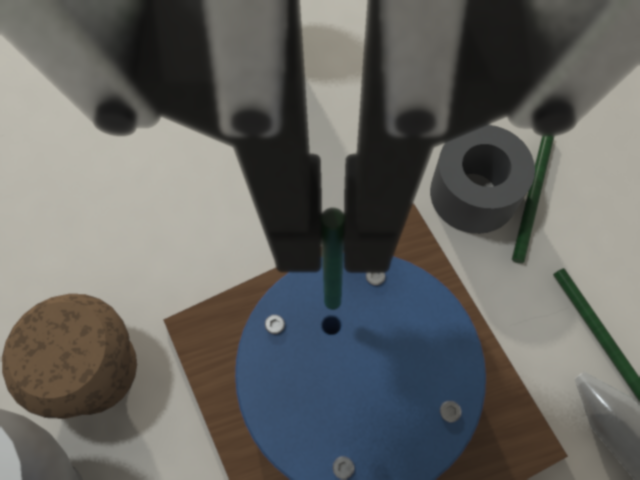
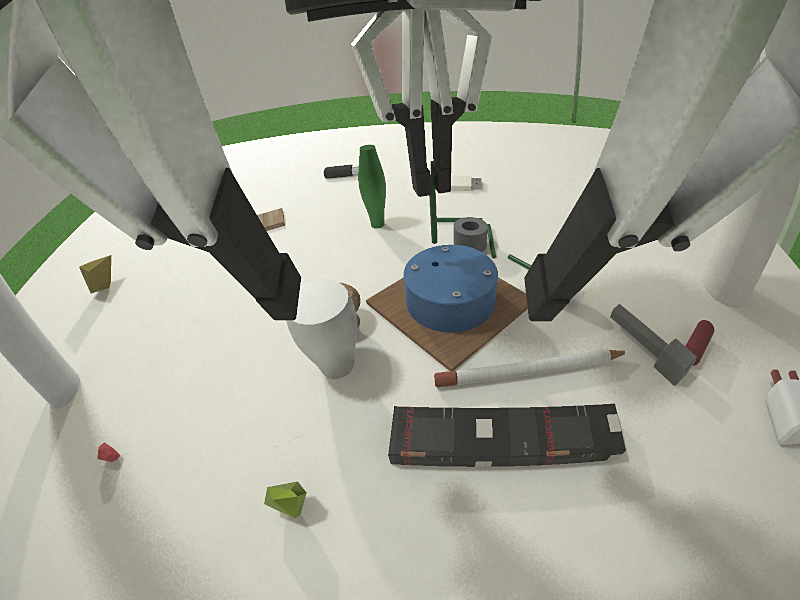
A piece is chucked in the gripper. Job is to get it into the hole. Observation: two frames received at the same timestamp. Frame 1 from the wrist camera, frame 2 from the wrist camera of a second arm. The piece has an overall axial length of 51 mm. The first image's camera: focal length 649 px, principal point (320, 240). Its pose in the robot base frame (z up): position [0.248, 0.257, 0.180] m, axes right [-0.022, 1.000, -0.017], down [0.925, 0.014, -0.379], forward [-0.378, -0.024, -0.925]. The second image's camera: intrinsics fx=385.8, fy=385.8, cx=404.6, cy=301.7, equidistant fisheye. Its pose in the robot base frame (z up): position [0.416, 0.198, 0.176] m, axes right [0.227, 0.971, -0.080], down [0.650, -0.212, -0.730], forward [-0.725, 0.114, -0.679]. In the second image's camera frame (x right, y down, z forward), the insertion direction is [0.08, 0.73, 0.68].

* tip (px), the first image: (332, 301)
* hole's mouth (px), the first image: (331, 325)
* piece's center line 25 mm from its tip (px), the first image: (332, 267)
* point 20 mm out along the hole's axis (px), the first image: (331, 304)
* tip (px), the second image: (434, 242)
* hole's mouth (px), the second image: (435, 264)
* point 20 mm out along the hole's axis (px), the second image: (434, 241)
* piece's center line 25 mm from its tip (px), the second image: (433, 211)
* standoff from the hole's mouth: 18.2 mm
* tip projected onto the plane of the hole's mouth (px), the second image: (435, 262)
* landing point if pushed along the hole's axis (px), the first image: (332, 321)

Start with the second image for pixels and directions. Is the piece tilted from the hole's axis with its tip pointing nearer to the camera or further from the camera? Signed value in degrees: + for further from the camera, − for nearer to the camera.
0

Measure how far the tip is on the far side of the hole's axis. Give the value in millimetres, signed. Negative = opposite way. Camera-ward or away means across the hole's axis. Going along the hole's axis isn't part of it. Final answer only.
1.3

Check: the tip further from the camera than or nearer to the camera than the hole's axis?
further
